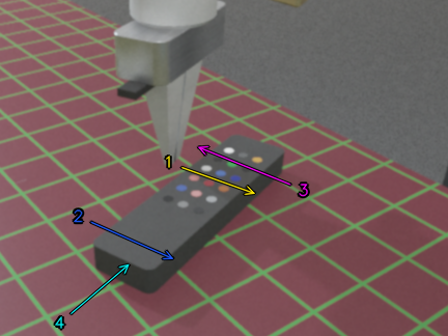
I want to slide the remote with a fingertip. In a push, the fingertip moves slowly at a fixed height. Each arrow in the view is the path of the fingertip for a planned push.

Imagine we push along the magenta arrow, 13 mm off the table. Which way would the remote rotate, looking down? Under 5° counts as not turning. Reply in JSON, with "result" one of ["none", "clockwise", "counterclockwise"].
{"result": "counterclockwise"}

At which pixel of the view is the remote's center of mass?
(199, 202)

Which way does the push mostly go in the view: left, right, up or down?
left

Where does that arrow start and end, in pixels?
From (290, 184) to (199, 147)
